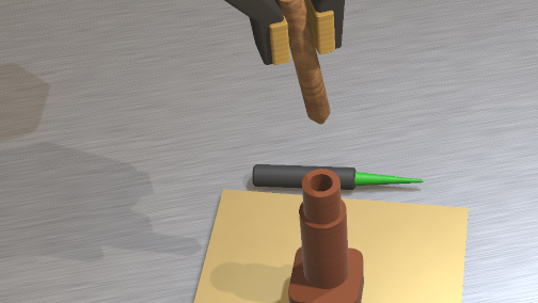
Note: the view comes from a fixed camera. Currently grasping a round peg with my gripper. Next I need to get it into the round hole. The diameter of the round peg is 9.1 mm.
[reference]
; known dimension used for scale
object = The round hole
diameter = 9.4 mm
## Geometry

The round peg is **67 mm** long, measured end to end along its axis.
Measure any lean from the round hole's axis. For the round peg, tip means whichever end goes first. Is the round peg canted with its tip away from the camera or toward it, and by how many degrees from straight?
Tip away from the camera, 3°
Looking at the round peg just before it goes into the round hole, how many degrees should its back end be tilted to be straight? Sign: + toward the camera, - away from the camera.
-3°
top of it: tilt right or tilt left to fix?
right
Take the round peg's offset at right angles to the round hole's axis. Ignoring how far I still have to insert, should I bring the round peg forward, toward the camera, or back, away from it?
I should bring it forward.
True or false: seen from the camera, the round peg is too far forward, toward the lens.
False
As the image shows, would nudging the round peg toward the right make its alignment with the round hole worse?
Yes
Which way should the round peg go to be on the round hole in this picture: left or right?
left
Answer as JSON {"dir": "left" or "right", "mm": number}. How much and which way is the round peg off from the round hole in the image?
{"dir": "right", "mm": 1.5}
